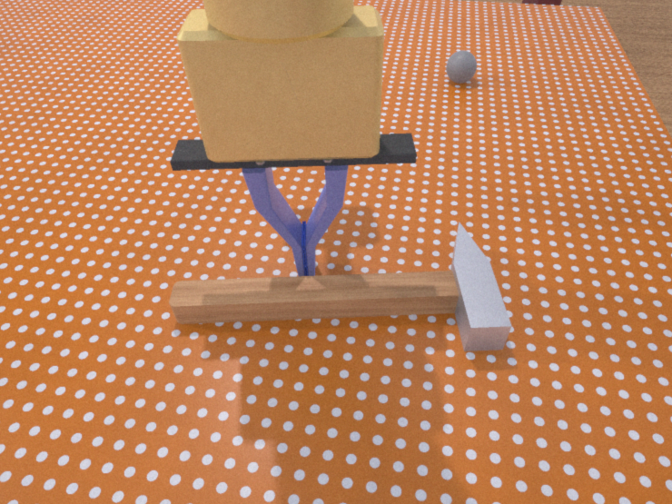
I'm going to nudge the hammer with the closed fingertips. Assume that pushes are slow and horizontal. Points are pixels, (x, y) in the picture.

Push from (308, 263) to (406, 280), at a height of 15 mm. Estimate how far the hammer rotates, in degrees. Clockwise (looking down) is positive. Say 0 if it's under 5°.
-21
